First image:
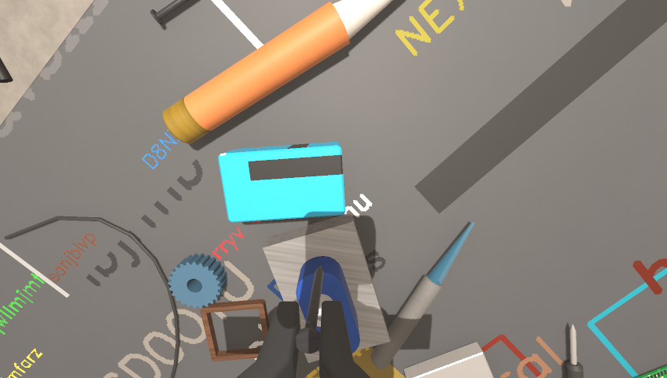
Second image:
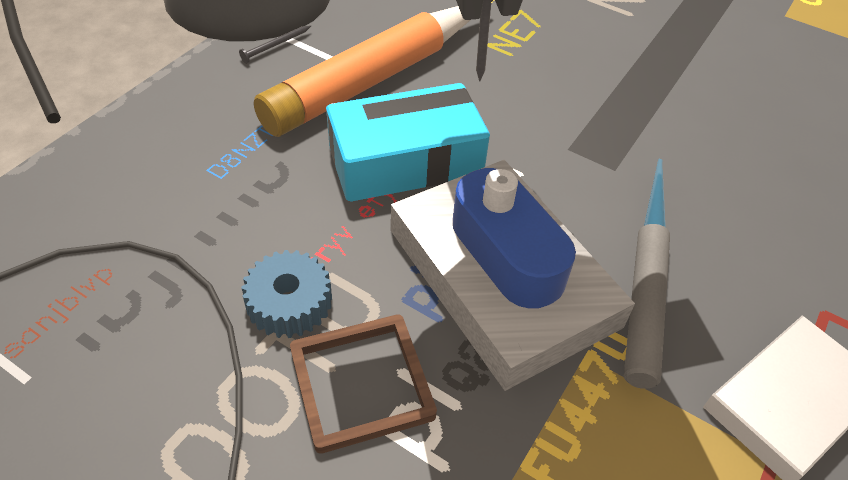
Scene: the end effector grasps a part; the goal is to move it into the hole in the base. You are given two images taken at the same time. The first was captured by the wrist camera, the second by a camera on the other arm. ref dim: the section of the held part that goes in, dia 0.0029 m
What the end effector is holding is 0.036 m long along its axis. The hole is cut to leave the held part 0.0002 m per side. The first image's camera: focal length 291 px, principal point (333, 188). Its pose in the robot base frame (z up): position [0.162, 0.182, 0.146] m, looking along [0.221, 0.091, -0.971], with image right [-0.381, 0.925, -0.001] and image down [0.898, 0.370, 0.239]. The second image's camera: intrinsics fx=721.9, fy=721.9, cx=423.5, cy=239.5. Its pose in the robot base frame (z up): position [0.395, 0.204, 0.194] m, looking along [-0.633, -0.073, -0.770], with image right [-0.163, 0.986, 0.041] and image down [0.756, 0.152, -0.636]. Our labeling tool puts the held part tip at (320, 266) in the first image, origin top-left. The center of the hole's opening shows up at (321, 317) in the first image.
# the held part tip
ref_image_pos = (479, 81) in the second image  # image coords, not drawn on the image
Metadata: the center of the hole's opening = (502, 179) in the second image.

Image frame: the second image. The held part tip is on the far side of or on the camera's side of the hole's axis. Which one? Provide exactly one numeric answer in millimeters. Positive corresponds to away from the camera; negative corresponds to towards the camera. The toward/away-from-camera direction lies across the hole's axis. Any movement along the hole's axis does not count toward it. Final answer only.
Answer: 29
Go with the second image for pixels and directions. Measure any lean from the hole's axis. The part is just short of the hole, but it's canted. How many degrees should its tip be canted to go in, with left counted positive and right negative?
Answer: +2°
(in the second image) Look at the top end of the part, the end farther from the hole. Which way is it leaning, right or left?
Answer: Left
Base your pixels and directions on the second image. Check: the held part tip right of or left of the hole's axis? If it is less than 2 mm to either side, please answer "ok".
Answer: Left
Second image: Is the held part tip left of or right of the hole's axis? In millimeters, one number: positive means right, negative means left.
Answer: -11
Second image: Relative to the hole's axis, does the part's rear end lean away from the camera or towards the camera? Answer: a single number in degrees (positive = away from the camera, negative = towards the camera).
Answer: -1
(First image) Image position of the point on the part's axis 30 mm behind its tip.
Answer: (311, 325)
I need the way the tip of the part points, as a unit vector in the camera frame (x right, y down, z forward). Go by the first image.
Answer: [0.04, -0.24, 0.97]
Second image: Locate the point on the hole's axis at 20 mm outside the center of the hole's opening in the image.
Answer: (511, 129)
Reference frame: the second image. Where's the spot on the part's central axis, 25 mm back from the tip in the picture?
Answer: (485, 10)
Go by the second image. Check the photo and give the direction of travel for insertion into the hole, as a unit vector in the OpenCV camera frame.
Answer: [-0.04, 0.64, 0.77]
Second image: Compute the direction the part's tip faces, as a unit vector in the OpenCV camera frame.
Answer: [-0.01, 0.63, 0.78]
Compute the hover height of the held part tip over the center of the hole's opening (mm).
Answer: 13 mm
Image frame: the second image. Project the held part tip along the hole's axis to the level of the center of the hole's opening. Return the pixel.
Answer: (475, 112)
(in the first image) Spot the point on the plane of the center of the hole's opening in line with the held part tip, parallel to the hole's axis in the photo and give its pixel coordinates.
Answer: (321, 250)
